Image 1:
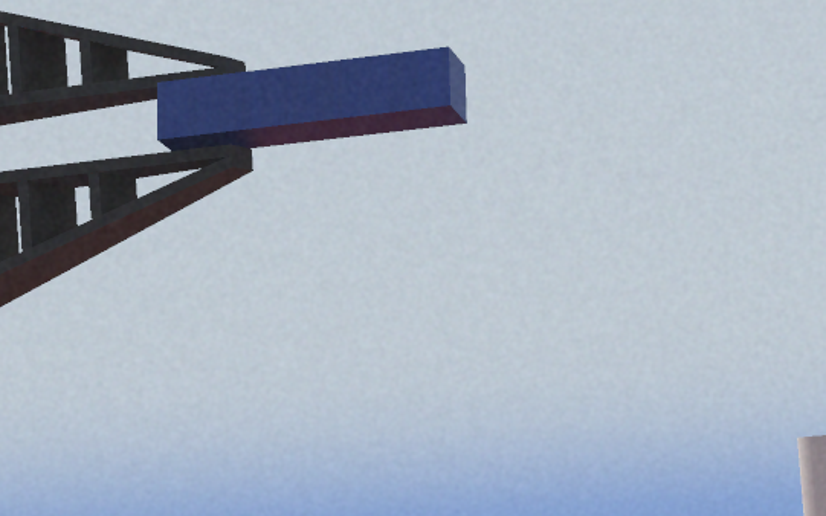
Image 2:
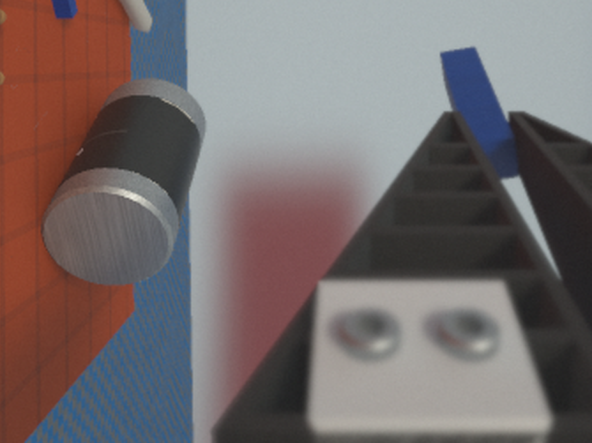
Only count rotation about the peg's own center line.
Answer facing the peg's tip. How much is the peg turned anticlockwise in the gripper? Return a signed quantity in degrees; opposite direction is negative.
-10

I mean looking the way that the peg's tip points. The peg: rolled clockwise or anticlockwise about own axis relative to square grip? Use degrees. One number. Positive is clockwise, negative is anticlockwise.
-10

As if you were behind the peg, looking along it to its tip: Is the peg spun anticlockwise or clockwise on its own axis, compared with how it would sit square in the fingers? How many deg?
Anticlockwise, 10°
